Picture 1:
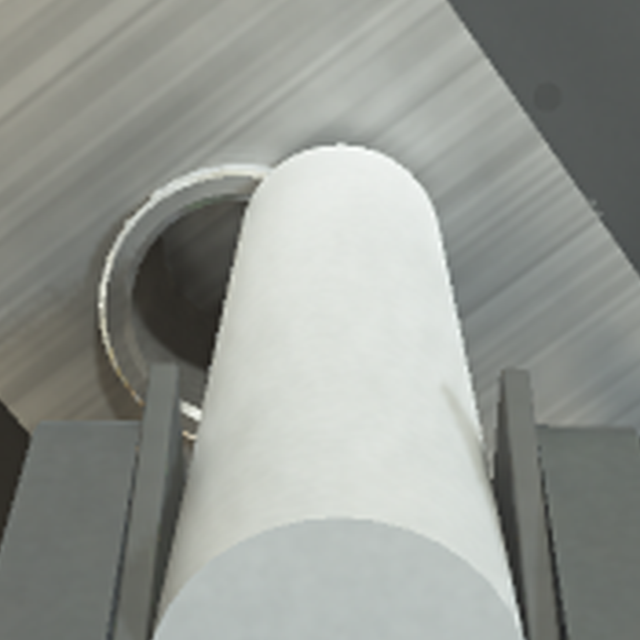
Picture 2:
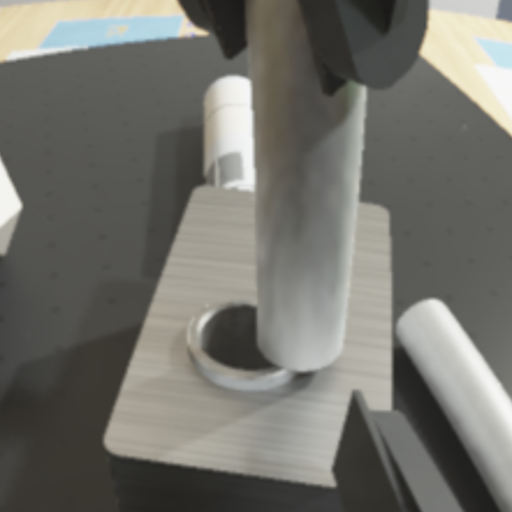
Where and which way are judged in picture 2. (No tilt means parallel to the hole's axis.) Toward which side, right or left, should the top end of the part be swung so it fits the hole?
right

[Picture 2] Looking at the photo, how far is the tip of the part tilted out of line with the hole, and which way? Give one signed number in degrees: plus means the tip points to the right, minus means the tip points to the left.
2.9°

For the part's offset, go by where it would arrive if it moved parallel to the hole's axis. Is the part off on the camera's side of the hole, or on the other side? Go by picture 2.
the camera's side

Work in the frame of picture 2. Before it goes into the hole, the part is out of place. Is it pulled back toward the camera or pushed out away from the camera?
Pulled back

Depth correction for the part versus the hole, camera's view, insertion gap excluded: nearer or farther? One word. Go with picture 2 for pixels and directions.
farther

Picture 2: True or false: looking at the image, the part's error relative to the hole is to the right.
True

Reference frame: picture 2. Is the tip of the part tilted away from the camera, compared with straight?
Yes

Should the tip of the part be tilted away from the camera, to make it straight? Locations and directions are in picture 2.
No

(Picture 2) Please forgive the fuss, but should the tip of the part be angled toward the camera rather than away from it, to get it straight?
Yes
